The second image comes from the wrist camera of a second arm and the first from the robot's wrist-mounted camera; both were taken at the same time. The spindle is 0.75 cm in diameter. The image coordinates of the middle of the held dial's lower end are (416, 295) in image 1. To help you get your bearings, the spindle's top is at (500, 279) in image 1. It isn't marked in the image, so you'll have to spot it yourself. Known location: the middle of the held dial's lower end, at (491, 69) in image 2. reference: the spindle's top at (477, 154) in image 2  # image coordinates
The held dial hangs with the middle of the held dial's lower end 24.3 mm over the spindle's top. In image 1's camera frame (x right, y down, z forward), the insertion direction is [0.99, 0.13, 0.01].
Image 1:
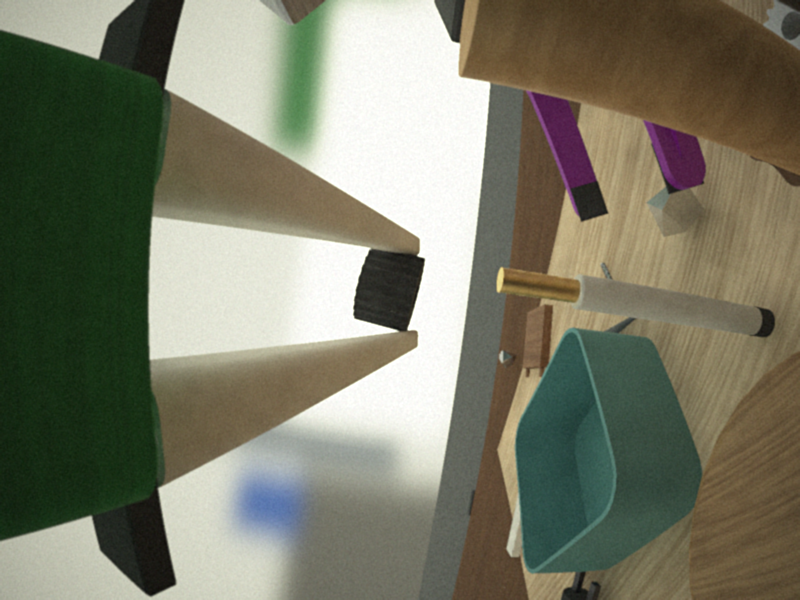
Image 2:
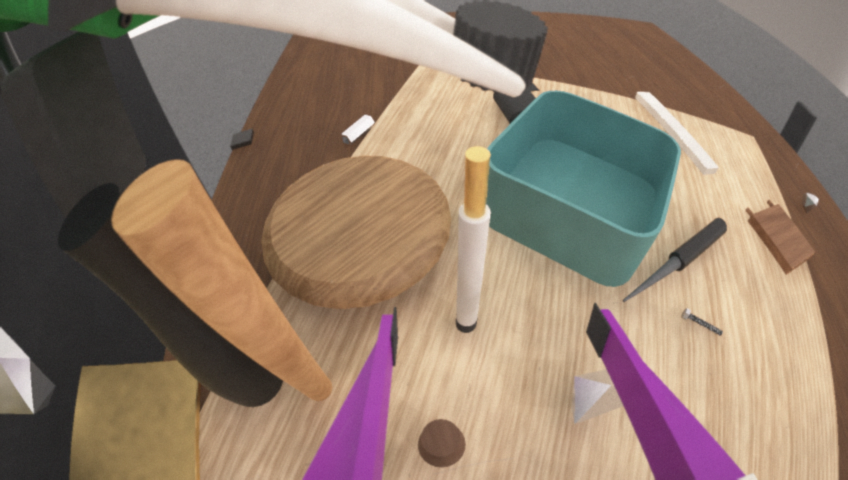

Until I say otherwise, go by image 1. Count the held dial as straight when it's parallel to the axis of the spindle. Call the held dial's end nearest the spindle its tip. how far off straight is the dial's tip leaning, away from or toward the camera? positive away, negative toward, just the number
-7°

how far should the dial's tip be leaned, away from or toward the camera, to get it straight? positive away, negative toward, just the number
+7°

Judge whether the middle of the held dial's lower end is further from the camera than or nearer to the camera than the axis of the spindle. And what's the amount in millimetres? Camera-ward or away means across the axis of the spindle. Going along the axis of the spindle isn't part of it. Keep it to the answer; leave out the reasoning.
Further, 4.1 mm

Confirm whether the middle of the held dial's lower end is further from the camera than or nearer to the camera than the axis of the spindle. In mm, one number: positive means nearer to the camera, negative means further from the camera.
-4.1

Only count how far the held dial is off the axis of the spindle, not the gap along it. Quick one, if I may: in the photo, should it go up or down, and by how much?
Up, 8.3 mm

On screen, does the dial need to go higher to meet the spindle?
Yes
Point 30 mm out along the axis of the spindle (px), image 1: (401, 265)
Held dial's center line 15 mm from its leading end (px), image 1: (369, 283)
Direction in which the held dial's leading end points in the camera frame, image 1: [0.96, 0.25, -0.09]
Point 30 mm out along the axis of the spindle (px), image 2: (481, 63)
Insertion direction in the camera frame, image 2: [0.05, 0.63, 0.78]
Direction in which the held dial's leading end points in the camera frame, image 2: [-0.07, 0.53, 0.84]
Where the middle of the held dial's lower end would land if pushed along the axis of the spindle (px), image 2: (487, 137)
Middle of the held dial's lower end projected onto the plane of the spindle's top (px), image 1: (493, 306)
